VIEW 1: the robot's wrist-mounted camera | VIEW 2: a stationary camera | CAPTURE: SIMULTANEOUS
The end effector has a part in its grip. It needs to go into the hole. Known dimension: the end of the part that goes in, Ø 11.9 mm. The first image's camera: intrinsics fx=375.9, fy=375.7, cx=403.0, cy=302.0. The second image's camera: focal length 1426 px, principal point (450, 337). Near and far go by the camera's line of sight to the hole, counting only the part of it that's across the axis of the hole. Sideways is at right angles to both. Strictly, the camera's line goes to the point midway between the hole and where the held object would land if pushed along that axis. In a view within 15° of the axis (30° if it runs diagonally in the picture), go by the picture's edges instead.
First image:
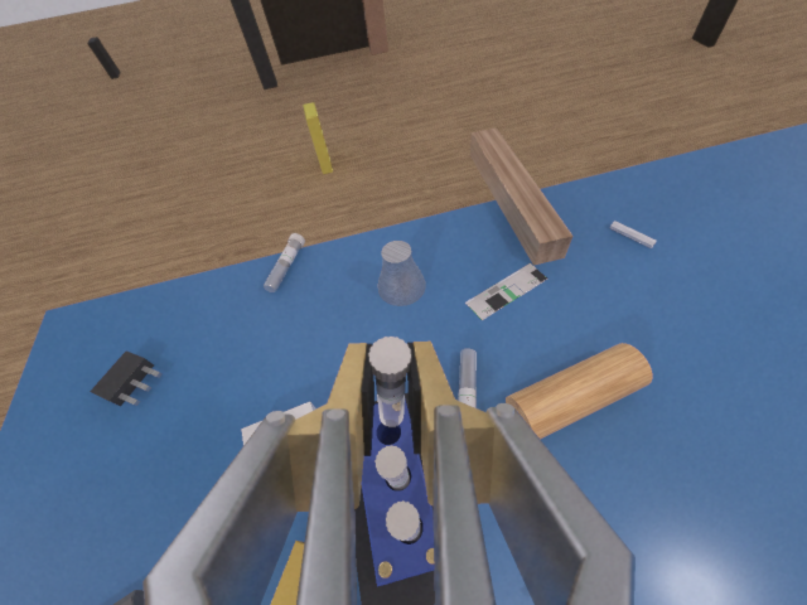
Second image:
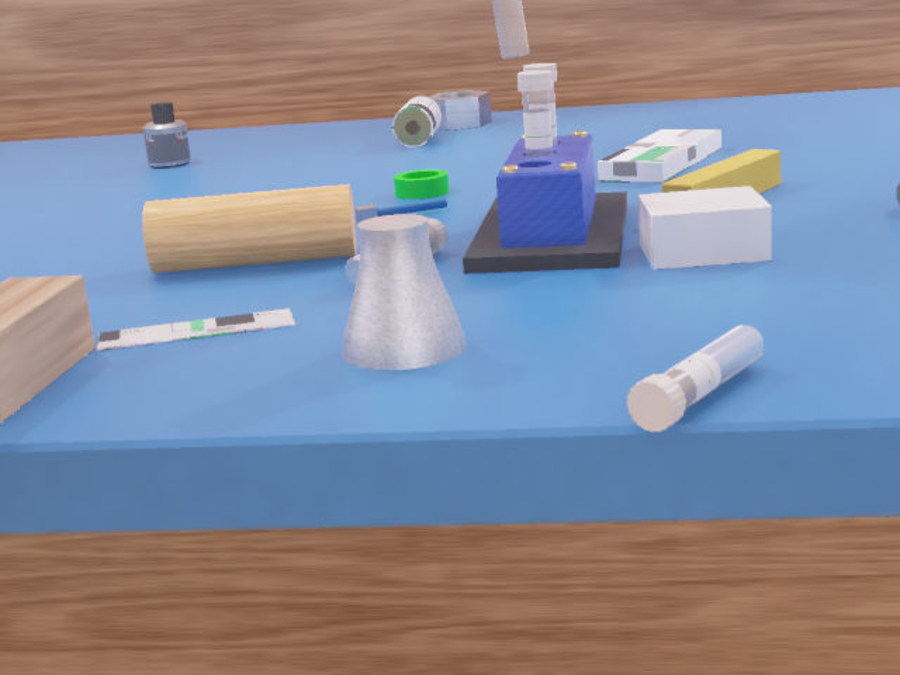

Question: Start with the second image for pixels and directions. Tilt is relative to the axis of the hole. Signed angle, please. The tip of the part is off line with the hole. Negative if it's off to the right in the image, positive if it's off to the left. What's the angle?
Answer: -6°

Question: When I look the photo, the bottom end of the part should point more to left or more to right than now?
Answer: left

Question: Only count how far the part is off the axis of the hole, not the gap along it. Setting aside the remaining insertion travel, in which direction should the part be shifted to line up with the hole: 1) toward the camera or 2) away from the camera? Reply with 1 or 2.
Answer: 1

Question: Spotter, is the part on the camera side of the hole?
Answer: No
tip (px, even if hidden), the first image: (391, 415)
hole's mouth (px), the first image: (388, 432)
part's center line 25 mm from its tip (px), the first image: (391, 395)
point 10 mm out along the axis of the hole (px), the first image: (386, 426)
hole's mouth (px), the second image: (534, 164)
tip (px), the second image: (515, 56)
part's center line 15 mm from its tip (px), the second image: (509, 20)
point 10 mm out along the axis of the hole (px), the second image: (532, 140)
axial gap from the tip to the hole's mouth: 44.4 mm
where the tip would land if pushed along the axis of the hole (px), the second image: (522, 161)
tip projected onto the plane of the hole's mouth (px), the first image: (400, 440)

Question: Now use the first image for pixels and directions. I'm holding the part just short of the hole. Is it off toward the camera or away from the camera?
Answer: It's off toward the camera.

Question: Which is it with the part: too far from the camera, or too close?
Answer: Too close to the camera, 7.3 mm.
